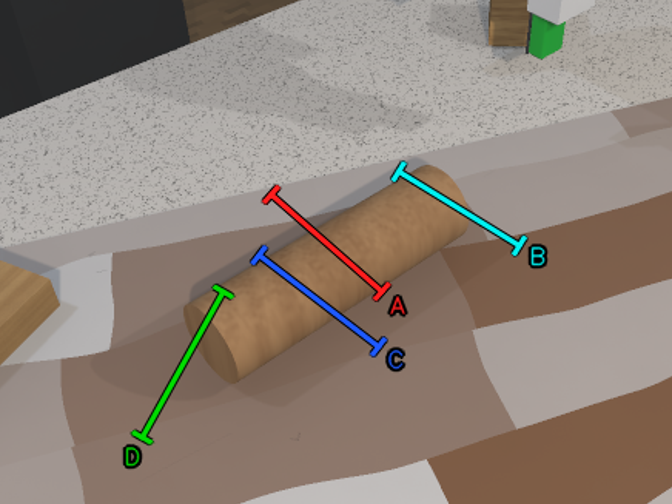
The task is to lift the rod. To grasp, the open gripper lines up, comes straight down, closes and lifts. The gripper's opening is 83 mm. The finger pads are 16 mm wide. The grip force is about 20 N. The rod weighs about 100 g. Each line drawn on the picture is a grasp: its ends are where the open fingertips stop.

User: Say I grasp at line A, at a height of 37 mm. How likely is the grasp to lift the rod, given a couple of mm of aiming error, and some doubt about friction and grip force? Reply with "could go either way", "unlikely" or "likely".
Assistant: unlikely
